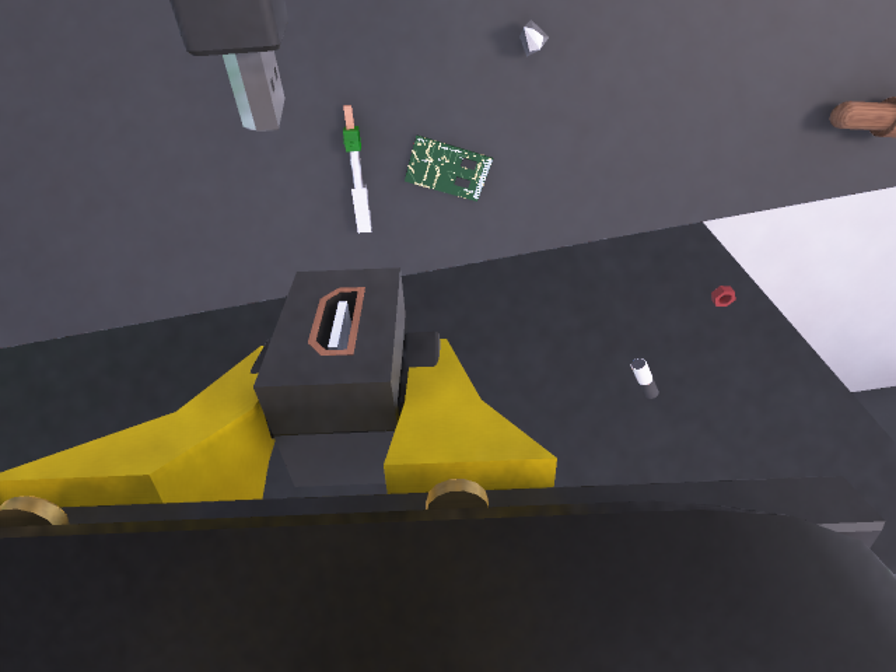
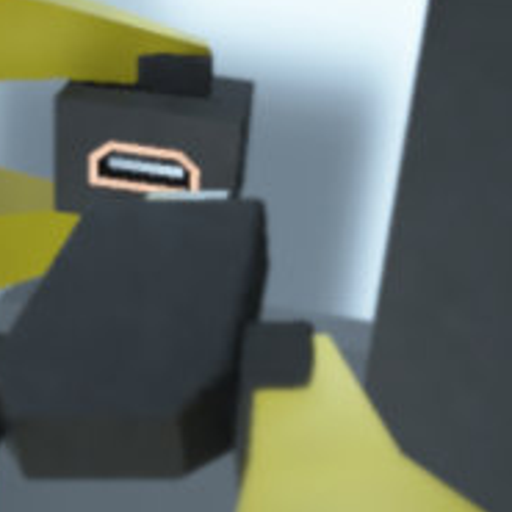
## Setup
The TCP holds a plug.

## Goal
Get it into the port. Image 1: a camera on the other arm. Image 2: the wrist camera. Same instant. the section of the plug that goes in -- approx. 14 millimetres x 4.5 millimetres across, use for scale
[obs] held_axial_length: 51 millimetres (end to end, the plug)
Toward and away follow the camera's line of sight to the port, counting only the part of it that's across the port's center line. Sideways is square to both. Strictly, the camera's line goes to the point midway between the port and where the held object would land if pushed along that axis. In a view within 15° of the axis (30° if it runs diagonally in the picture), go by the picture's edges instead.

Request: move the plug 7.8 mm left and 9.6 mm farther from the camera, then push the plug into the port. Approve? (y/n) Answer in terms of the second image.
No. Twist the plug 10 deg clockwise, as seen from its rear end. Then make that move, and slide it straight in.
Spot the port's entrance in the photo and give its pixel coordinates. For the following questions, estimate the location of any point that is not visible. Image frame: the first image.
(337, 319)
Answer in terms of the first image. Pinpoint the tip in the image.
(265, 115)
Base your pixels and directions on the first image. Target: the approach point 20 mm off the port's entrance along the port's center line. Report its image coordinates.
(309, 195)
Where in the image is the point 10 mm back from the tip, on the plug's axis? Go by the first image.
(242, 28)
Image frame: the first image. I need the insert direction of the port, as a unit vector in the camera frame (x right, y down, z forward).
[0.03, 0.76, 0.65]
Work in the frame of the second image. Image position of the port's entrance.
(144, 169)
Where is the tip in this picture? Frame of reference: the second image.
(191, 207)
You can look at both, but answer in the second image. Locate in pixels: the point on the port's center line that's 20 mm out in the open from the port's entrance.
(116, 221)
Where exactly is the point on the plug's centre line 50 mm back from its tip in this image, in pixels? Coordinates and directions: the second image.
(101, 443)
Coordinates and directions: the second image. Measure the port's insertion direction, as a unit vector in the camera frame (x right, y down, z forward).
[0.03, -0.52, 0.85]
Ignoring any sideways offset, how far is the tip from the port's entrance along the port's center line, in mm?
26.8 mm
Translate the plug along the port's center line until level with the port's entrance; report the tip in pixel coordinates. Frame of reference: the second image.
(217, 138)
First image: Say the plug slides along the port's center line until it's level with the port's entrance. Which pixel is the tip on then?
(308, 281)
